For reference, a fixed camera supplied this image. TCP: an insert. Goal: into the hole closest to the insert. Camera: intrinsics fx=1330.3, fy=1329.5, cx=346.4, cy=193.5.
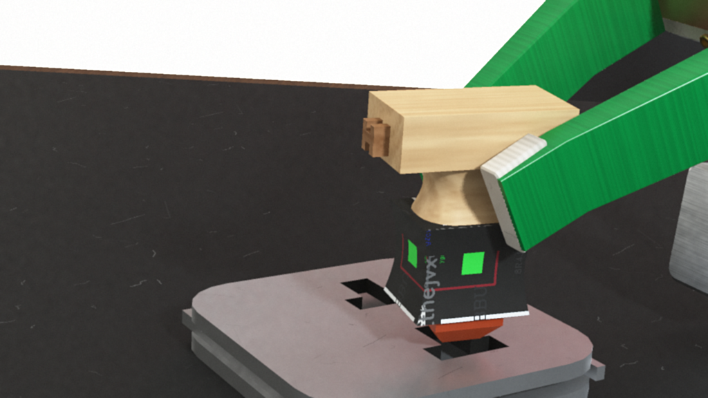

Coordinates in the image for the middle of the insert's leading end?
(452, 331)

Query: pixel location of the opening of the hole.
(451, 339)

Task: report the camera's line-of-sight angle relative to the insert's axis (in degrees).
65°

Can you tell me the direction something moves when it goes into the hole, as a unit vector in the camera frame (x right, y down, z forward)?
[-0.04, 0.96, 0.27]

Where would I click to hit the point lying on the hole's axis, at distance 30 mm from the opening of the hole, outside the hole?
(458, 238)

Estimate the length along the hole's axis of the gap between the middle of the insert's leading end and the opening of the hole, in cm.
0.30 cm

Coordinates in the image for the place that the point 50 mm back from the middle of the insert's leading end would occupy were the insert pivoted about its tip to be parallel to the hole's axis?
(464, 160)

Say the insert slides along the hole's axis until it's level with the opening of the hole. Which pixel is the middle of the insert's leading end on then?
(452, 341)

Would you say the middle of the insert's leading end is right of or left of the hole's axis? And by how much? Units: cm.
Right, 0.01 cm

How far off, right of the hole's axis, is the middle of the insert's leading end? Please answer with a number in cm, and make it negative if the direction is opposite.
0.01

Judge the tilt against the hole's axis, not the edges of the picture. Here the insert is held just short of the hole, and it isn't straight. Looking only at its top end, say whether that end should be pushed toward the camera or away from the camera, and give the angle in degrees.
Away from the camera, 3°

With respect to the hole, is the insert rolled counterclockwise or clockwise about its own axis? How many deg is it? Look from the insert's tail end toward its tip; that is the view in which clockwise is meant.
Clockwise, 11°

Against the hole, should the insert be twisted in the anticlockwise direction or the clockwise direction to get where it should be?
anticlockwise

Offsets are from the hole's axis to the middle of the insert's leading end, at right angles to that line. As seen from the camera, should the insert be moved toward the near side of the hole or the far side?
far

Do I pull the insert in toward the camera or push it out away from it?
Push it out away from the camera, 1.8 mm.

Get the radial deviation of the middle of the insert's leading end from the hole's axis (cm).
0.18 cm

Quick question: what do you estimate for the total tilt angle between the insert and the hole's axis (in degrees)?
3°
